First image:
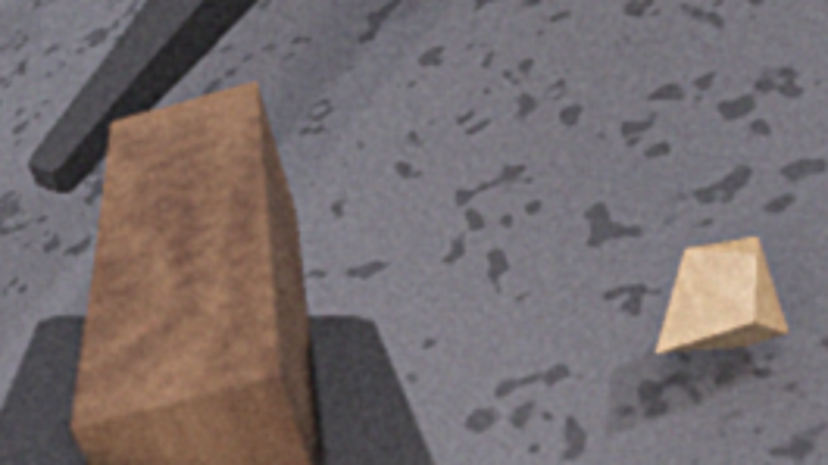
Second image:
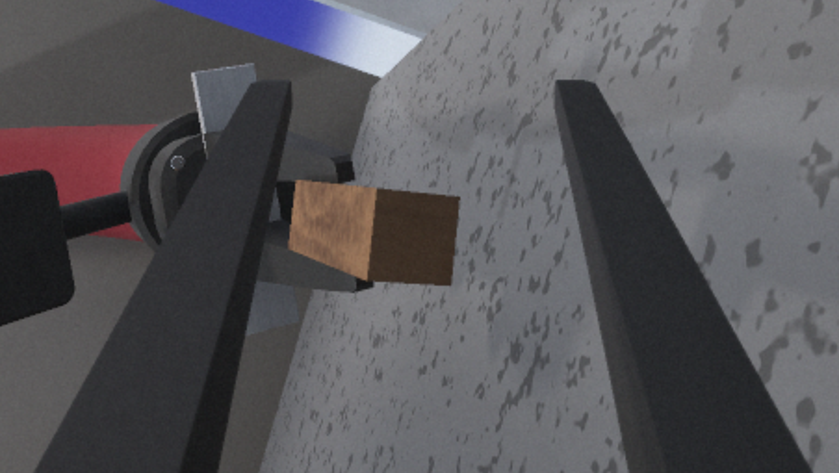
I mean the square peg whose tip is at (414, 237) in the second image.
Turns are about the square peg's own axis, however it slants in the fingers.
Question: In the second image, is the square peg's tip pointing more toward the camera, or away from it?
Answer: toward

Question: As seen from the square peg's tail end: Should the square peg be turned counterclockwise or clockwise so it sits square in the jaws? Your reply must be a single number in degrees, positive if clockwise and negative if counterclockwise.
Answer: +17
